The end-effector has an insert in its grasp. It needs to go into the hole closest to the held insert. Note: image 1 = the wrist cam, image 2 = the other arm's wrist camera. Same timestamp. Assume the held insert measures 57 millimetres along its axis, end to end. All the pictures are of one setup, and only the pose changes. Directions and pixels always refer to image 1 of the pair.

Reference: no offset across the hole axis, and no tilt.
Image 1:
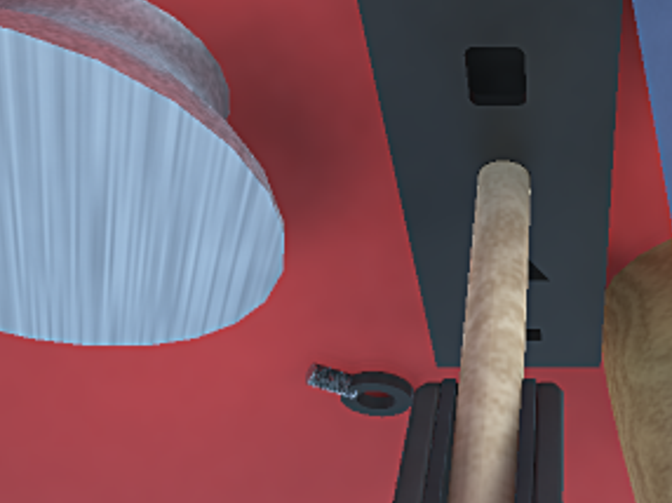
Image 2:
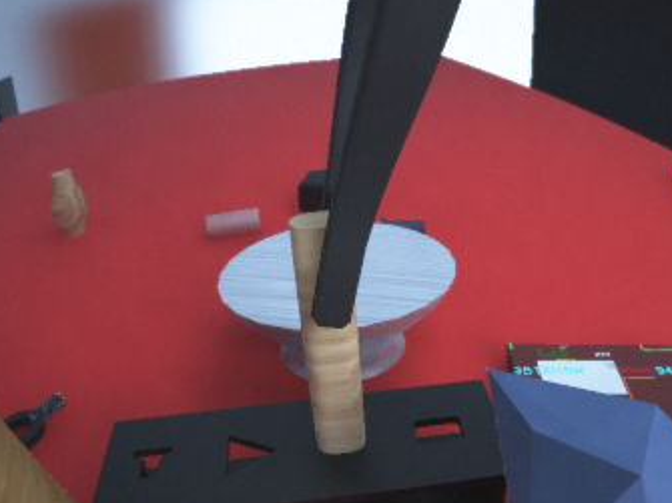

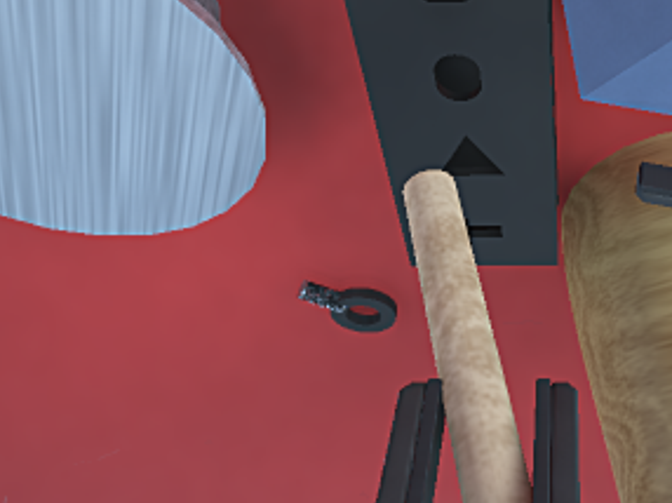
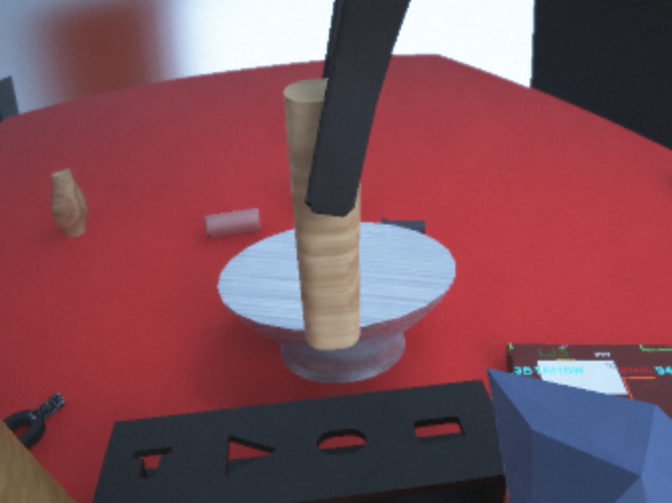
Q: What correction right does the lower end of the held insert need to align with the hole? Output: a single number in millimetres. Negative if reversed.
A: 2.0
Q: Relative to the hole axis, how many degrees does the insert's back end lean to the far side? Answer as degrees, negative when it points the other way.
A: -5
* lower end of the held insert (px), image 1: (430, 195)
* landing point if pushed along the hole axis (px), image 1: (447, 76)
